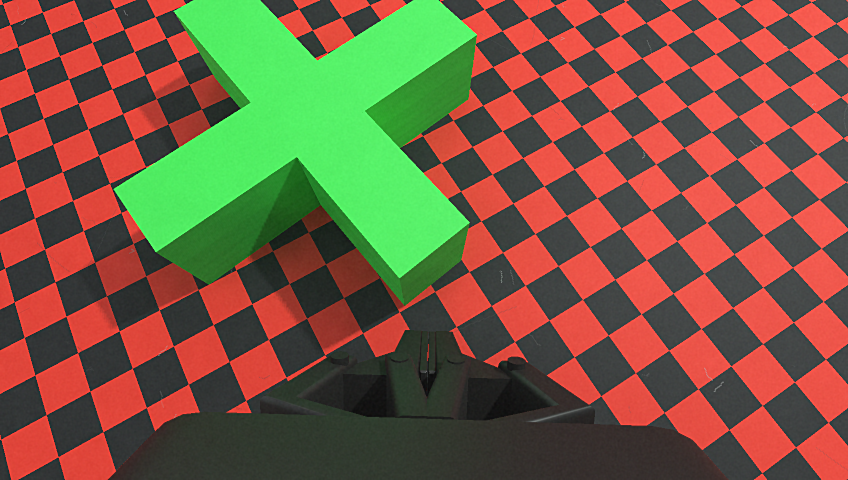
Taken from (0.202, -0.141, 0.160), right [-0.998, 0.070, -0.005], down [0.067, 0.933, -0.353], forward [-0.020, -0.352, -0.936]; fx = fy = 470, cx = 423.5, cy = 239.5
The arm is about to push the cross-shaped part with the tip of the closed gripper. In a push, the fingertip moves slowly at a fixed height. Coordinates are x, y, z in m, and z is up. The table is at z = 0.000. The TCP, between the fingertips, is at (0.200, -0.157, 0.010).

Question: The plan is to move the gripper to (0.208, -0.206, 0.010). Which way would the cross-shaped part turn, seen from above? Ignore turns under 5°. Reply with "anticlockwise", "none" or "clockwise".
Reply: anticlockwise
